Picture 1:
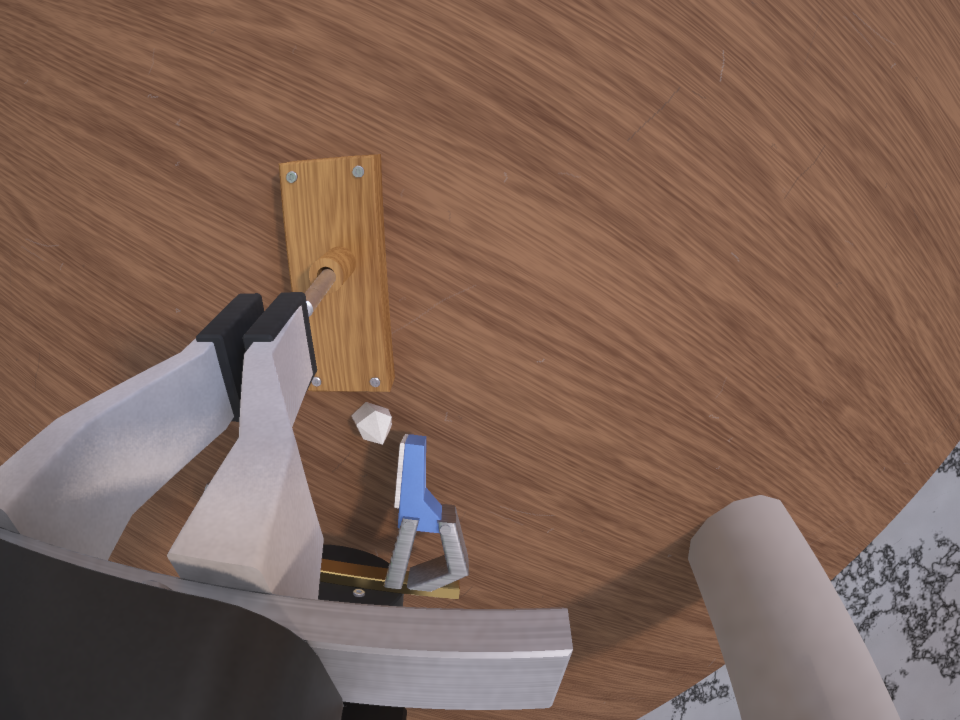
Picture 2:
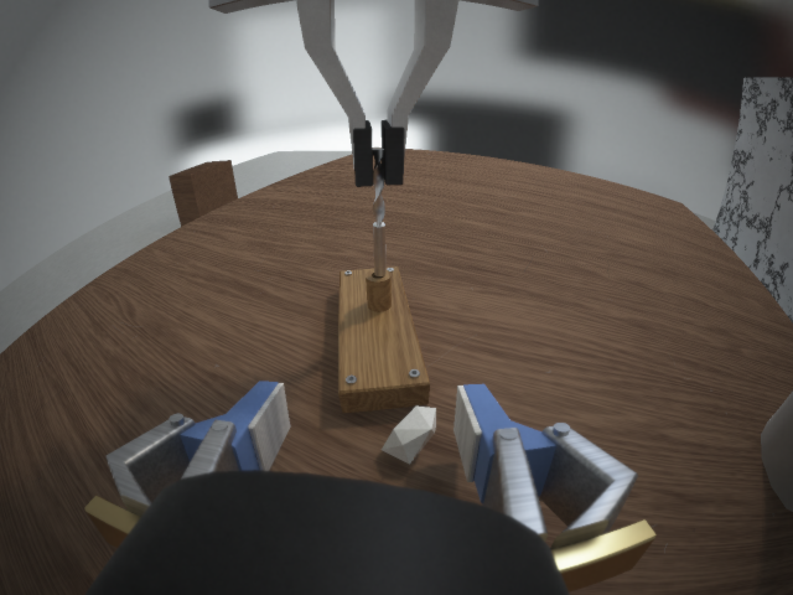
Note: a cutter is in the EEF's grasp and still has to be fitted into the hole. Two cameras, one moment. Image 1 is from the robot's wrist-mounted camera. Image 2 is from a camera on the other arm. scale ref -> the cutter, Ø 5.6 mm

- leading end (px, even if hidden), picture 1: (328, 276)
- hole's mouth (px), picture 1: (326, 276)
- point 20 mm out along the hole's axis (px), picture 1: (307, 294)
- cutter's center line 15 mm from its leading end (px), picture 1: (315, 293)
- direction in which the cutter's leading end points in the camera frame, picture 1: [0.00, -0.50, 0.87]
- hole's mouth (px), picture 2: (378, 275)
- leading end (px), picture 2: (380, 274)
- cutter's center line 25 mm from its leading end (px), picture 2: (379, 228)
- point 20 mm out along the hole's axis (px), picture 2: (376, 237)
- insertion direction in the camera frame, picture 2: [0.01, 0.82, 0.57]
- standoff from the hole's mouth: 0.3 mm
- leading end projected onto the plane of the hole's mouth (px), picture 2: (380, 274)
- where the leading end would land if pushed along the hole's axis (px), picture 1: (328, 276)
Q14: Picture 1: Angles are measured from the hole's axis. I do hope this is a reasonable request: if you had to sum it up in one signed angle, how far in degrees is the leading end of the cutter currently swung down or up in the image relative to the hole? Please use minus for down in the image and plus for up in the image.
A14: +4°
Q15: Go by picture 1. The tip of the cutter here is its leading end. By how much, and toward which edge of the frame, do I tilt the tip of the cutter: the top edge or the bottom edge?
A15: 4° toward the bottom edge
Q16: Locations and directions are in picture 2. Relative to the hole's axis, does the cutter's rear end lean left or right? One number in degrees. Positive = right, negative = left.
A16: 1
